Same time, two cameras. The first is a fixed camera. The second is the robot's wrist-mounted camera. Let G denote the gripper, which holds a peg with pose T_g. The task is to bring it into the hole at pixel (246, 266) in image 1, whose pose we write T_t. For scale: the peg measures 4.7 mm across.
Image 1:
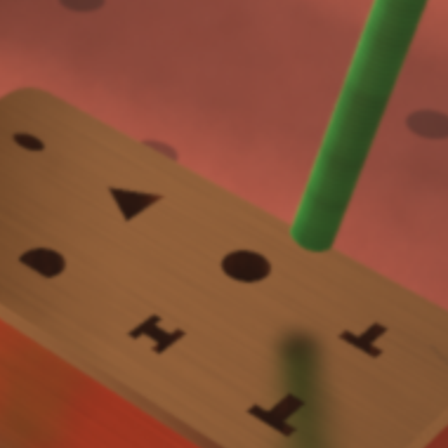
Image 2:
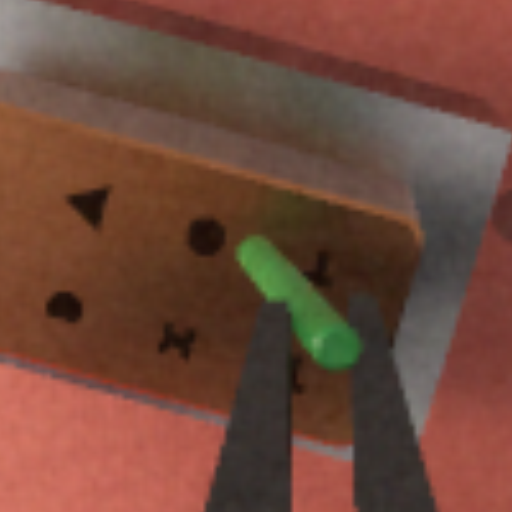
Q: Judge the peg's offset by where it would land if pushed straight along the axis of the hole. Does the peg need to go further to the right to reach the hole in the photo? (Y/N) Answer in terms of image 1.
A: N

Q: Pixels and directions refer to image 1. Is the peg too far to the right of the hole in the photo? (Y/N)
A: Y

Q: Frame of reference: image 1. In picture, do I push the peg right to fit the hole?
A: No

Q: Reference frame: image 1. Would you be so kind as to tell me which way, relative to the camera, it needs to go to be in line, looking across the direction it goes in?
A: Away from the camera

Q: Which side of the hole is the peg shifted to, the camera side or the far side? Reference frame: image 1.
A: The camera side, 2.9 mm.

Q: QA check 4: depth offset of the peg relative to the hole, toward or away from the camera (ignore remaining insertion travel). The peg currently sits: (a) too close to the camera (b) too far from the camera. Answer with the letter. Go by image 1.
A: a

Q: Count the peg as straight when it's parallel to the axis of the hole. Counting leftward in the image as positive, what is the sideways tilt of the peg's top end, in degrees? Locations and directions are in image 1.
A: -10.0°

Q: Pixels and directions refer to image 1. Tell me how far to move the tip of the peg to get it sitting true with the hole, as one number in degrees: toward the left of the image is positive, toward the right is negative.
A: -10.0°

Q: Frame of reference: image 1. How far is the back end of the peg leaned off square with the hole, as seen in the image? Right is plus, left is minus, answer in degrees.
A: 10.0°
